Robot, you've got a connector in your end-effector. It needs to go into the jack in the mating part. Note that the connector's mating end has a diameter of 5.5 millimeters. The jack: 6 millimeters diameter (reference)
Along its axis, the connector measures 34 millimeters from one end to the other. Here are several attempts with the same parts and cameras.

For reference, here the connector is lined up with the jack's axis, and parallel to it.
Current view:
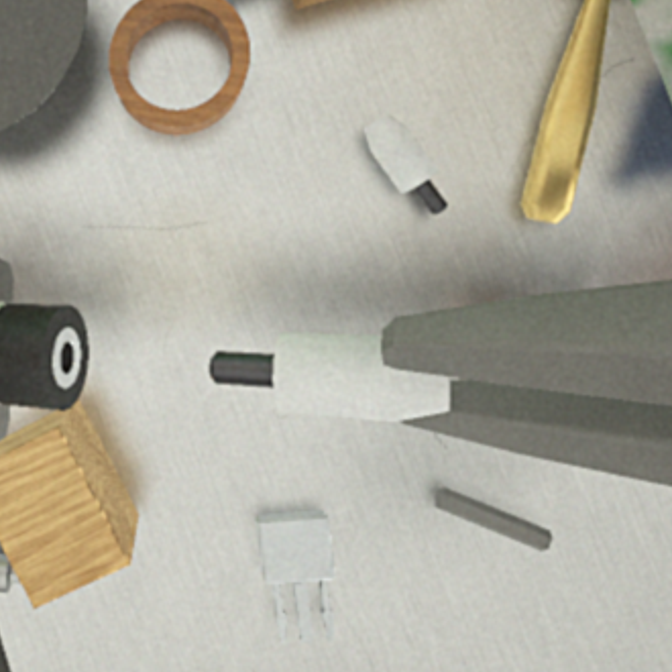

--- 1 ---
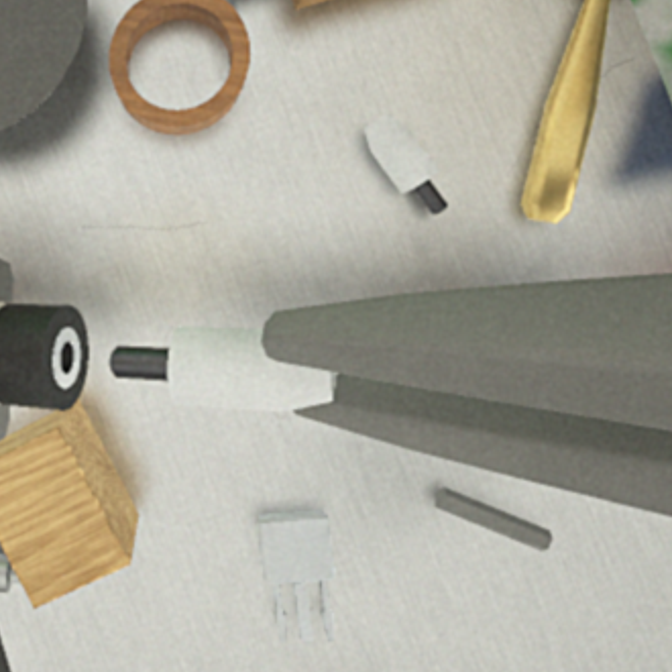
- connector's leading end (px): [113, 361]
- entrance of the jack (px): [66, 357]
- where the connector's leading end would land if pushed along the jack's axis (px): [52, 357]

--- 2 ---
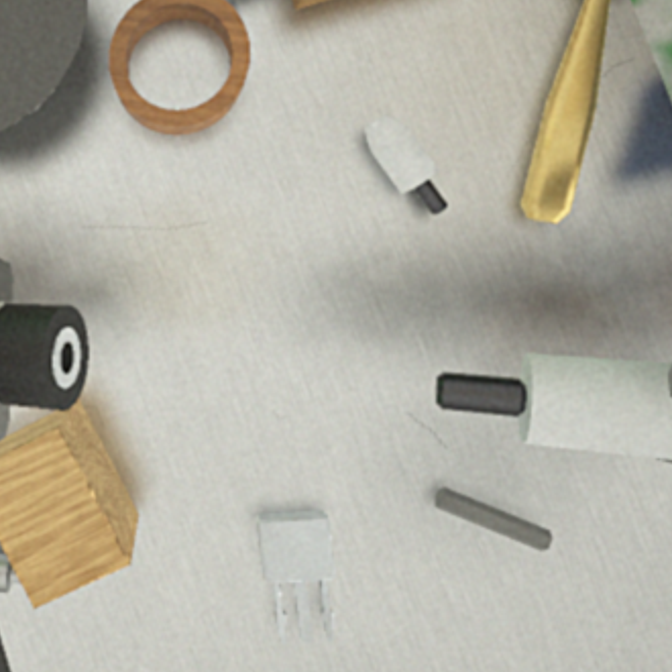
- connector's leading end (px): [435, 389]
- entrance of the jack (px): [66, 357]
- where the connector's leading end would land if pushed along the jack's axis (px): [68, 364]

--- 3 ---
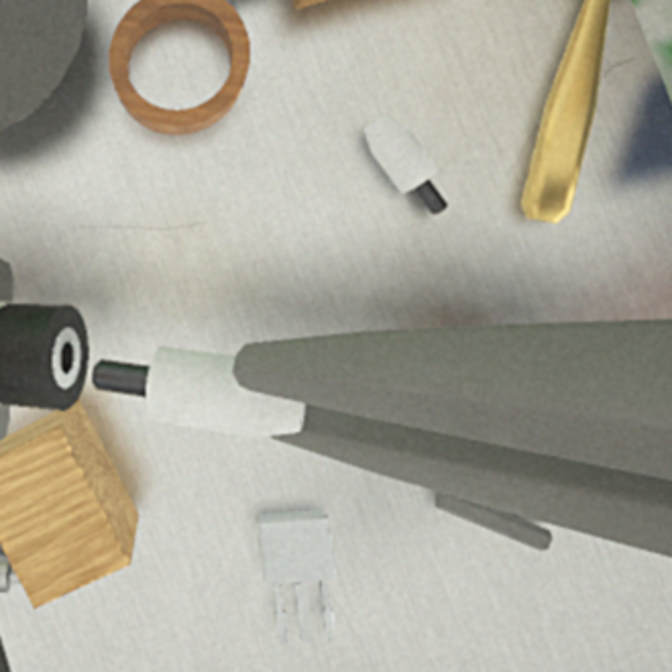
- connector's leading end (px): [95, 373]
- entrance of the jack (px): [66, 357]
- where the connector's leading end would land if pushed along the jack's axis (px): [61, 371]

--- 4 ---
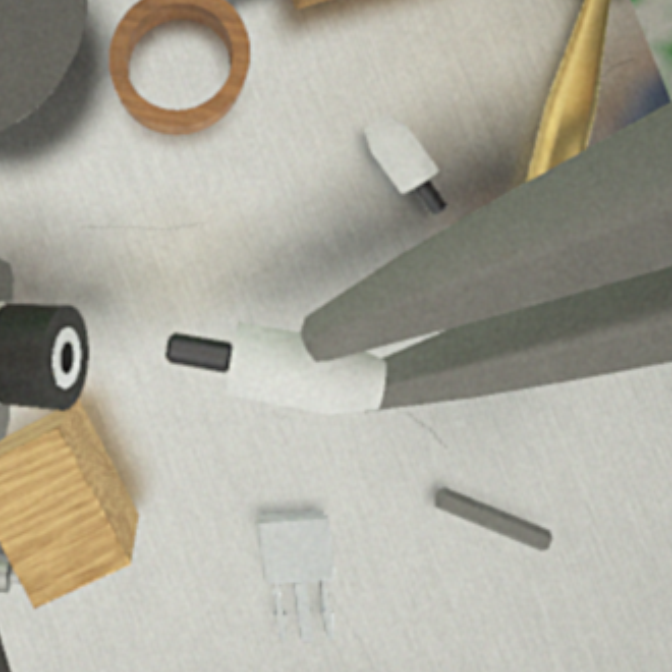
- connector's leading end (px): [167, 346]
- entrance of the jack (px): [66, 357]
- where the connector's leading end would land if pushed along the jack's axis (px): [75, 341]

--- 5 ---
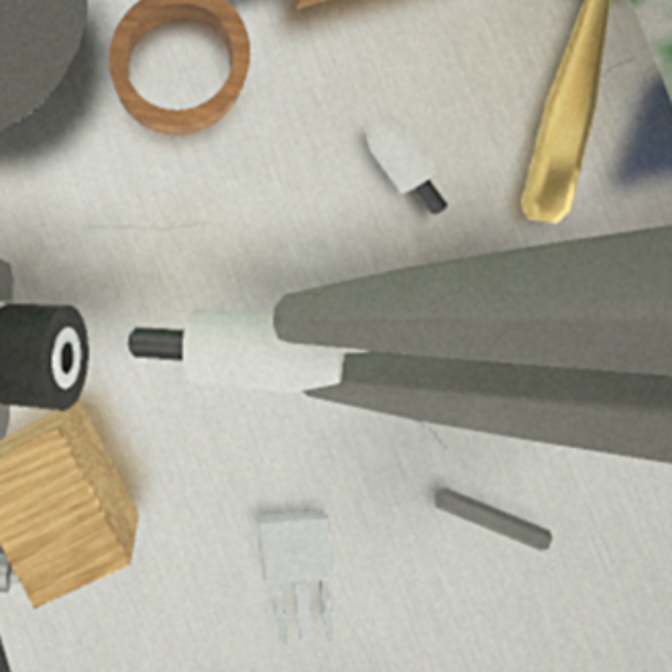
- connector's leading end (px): [131, 341]
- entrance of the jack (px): [66, 357]
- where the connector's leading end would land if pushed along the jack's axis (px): [73, 338]
